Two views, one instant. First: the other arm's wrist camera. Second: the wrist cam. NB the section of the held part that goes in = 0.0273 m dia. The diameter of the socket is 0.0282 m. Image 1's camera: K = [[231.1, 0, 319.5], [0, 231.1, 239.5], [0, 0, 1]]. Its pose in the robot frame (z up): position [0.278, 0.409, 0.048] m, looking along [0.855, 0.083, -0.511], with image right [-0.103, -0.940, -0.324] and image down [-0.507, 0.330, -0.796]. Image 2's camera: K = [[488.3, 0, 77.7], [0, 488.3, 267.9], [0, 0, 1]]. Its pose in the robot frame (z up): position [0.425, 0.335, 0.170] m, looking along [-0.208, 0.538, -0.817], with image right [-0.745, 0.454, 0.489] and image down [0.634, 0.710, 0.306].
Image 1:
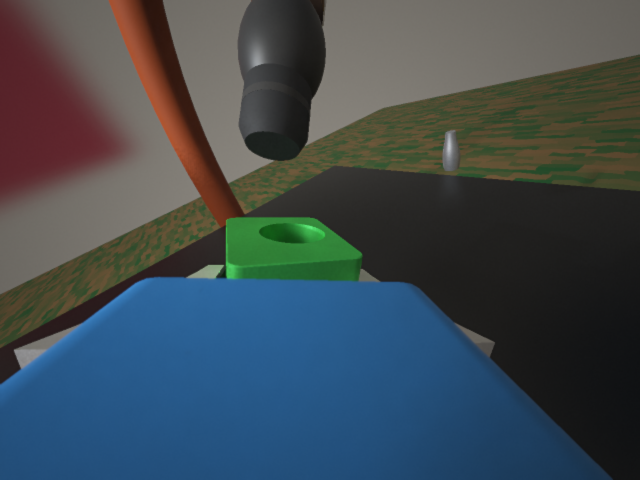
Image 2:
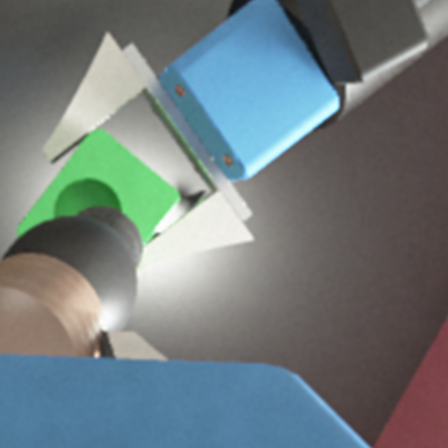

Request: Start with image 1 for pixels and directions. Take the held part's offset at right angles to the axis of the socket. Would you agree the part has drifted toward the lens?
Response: No
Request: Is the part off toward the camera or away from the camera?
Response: away from the camera
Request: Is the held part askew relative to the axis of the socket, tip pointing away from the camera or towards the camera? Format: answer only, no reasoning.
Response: towards
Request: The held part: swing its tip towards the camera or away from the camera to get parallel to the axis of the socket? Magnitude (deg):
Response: away, 27.1°
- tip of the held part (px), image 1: (272, 147)
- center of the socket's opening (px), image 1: (292, 232)
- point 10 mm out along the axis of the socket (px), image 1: (293, 209)
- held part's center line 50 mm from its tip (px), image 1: (284, 39)
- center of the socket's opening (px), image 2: (88, 213)
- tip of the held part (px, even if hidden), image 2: (106, 241)
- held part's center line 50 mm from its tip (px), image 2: (57, 297)
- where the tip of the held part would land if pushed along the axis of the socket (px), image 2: (93, 238)
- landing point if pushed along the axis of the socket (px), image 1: (271, 227)
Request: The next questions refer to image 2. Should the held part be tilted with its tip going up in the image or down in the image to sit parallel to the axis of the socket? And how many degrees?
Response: down, 14.1°
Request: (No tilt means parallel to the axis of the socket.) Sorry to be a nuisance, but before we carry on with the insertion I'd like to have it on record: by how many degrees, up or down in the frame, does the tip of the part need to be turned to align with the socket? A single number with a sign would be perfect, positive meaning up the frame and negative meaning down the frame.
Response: -14.1°
